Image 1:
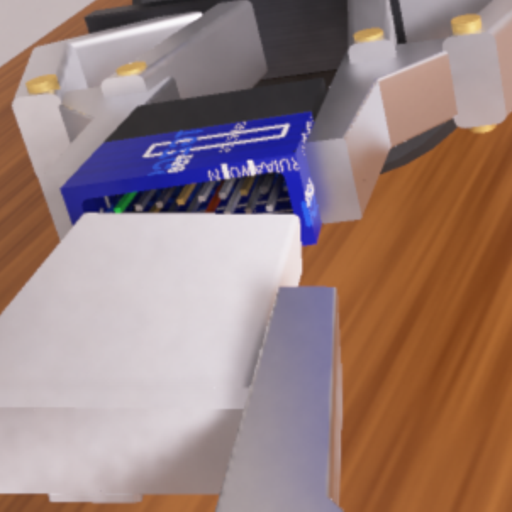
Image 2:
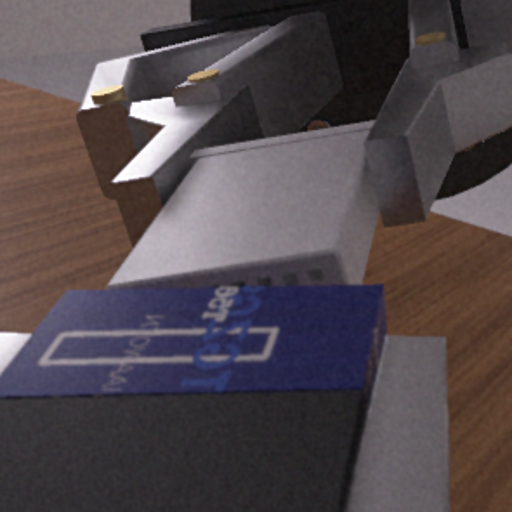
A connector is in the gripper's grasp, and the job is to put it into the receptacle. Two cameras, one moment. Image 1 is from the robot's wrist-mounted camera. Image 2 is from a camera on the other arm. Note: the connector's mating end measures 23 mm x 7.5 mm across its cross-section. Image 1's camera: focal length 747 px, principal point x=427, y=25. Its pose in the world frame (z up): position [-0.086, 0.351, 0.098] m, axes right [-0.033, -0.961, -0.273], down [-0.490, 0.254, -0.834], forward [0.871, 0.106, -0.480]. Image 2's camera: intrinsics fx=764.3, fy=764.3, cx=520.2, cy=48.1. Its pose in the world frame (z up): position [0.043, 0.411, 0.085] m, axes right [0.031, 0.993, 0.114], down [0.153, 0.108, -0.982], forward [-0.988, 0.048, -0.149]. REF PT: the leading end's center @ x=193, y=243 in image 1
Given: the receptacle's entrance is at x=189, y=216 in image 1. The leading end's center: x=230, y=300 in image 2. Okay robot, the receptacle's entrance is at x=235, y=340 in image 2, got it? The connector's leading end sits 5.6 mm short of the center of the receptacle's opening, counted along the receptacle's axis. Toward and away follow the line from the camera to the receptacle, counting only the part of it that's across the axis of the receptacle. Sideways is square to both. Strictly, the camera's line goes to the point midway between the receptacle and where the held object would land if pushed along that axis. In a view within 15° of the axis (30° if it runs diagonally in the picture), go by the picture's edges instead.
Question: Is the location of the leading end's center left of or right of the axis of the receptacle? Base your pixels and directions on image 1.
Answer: right
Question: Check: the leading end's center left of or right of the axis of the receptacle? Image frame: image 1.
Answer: right
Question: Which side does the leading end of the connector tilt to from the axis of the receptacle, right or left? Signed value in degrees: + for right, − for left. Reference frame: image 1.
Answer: 0.0
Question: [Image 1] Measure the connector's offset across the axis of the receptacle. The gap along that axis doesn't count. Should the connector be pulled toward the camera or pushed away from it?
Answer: pushed
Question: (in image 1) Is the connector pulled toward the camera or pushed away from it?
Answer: pulled
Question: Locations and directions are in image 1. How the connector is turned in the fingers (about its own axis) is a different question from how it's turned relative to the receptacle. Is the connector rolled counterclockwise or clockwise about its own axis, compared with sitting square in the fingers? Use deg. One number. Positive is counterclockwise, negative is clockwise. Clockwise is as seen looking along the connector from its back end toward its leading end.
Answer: 0.0
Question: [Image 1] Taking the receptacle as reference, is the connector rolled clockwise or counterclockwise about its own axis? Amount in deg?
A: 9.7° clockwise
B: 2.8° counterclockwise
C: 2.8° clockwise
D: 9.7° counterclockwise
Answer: A
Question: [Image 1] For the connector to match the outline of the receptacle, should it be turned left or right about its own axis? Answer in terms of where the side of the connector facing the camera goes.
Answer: left
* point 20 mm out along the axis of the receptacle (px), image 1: x=121, y=337
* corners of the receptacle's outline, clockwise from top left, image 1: x=79, y=200, x=283, y=170, x=298, y=232, x=99, y=261
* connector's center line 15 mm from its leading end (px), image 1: x=142, y=340
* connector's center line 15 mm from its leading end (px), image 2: x=272, y=212
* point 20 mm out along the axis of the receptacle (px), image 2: x=290, y=214
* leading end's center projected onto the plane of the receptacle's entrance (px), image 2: x=210, y=342
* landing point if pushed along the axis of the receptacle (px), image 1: x=208, y=215
